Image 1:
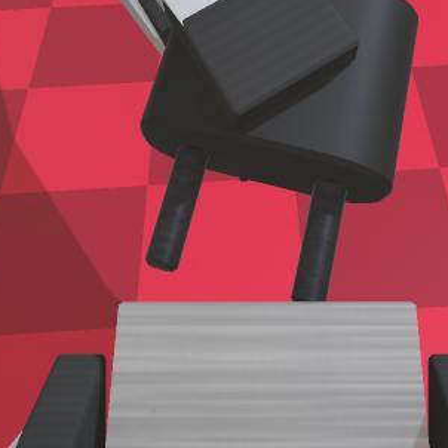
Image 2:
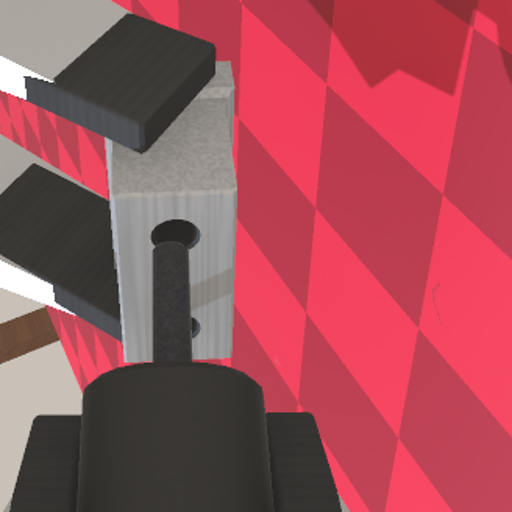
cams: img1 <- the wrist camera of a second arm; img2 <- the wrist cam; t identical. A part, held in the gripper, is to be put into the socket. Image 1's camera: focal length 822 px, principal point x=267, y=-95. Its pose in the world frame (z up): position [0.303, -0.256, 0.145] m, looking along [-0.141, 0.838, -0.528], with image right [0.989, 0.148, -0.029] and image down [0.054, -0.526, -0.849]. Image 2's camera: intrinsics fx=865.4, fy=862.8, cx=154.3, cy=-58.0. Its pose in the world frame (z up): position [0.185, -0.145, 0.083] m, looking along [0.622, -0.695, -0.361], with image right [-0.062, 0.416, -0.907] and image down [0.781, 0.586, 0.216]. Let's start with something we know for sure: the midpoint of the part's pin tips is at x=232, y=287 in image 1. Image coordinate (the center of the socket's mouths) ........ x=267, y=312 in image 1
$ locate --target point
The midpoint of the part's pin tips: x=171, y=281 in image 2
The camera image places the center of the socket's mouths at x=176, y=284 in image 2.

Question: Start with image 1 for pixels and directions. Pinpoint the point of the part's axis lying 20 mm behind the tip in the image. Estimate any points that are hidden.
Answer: x=270, y=133

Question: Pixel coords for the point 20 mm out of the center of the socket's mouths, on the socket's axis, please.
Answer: x=267, y=152

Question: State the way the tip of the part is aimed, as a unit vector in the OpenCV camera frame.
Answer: [-0.24, 0.81, -0.53]

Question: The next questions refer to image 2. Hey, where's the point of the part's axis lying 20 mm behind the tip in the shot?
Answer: x=174, y=459

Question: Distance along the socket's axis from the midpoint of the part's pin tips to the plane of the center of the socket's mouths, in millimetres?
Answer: 2.7 mm

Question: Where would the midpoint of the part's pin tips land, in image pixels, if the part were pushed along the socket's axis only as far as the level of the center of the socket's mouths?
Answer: x=169, y=263

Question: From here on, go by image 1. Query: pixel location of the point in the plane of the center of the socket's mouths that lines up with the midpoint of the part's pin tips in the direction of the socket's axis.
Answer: x=232, y=311

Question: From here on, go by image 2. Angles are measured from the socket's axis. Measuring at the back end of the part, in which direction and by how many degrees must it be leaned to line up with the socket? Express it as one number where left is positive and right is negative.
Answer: -2°

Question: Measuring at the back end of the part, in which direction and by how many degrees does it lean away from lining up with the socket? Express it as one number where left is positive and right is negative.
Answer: +2°

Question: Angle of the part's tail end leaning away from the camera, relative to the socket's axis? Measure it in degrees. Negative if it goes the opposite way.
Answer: 14

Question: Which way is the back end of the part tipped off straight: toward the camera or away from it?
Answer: The back end is tipped away from the camera.

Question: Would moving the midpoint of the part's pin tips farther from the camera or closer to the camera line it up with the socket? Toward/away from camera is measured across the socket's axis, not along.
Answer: Farther

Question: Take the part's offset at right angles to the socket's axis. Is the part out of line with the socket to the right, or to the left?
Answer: left

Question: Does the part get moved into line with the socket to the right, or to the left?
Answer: right
